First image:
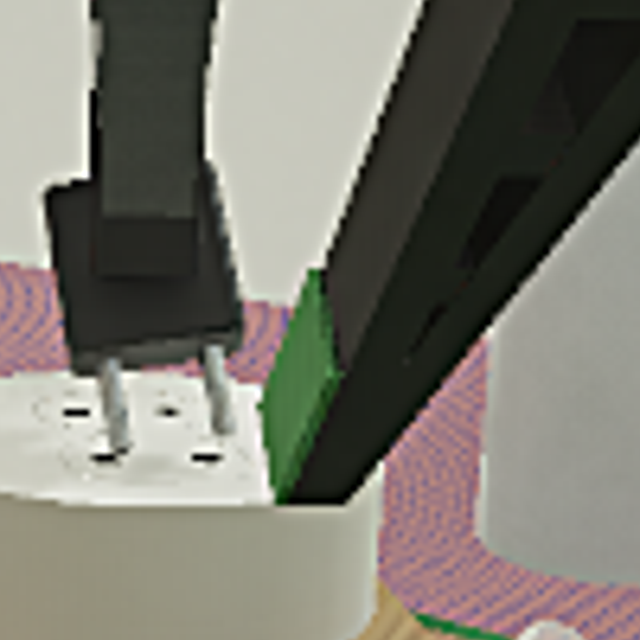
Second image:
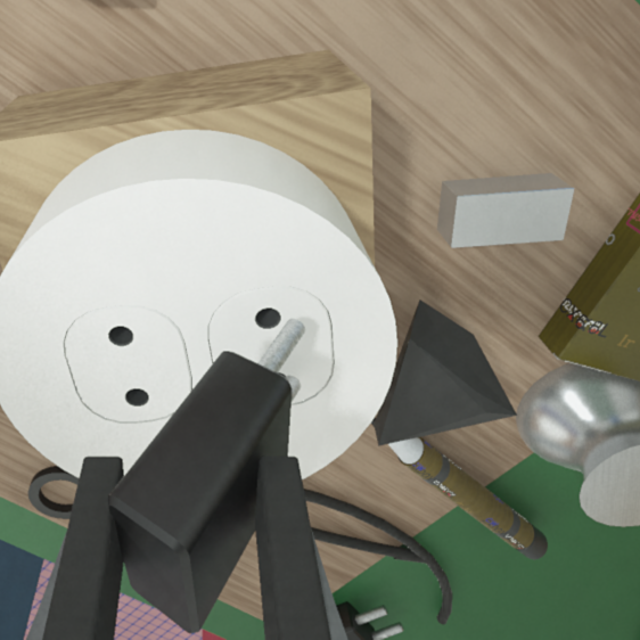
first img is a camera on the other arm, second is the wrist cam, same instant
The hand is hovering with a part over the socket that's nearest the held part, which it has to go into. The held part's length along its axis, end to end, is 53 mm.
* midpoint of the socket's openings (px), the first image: (156, 458)
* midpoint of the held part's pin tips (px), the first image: (173, 444)
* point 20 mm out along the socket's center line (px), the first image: (160, 354)
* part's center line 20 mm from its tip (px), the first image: (155, 343)
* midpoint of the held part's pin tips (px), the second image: (295, 354)
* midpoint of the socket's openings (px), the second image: (271, 351)
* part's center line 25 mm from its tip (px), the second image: (239, 440)
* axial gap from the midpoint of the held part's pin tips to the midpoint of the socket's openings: 4 mm
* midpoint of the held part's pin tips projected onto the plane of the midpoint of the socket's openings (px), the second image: (292, 342)
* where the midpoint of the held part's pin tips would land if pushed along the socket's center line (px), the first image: (172, 466)
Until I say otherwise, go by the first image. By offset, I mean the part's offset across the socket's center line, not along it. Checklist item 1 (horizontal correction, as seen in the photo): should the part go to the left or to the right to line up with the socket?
Left
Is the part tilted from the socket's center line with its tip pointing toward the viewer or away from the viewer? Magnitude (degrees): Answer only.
33° toward
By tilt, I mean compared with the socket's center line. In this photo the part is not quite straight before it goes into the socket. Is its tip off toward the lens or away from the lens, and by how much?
Toward the lens, 33°
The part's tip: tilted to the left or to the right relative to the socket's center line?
right
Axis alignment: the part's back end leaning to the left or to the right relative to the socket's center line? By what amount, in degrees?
12° left
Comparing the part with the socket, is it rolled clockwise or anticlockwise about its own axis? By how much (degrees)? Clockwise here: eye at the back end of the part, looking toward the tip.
8° clockwise
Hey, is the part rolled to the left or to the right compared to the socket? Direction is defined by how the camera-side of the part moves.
left
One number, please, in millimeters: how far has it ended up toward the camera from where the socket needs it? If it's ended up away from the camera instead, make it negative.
+5 mm
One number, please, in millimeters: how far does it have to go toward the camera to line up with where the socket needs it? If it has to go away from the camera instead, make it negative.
-5 mm
